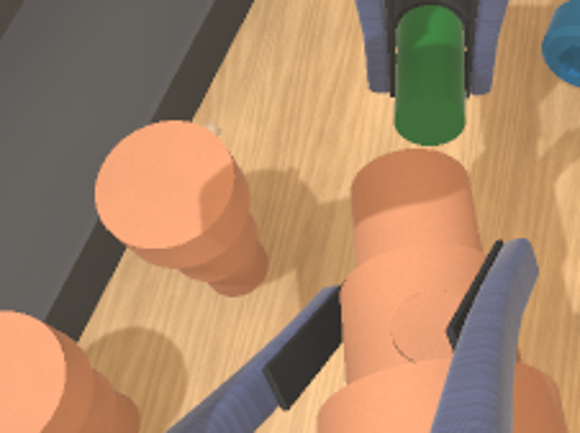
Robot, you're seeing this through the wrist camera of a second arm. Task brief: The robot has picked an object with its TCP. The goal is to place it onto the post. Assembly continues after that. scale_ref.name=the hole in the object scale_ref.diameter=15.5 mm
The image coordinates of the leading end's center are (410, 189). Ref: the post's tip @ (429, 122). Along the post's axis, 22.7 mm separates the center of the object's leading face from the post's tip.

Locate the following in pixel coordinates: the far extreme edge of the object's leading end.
(410, 225)
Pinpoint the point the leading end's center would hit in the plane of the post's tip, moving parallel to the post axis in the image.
(412, 97)
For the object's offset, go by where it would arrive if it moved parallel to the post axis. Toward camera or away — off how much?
7.2 mm toward the camera.
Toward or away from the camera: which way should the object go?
Away from the camera
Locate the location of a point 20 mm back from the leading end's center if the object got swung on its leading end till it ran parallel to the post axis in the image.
(408, 281)
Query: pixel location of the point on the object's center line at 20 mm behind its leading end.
(421, 278)
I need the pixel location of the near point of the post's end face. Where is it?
(430, 96)
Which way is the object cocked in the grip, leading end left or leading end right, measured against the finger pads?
left
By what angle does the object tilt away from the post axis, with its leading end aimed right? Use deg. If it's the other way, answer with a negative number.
-7
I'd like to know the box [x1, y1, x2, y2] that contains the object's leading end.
[350, 147, 469, 225]
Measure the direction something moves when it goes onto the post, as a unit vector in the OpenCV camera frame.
[0.00, -0.90, 0.44]
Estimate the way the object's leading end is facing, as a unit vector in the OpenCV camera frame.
[-0.12, -0.87, 0.48]
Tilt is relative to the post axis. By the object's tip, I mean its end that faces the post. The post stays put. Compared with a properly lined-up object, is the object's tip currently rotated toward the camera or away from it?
The tip is rotated 3° away from the camera.
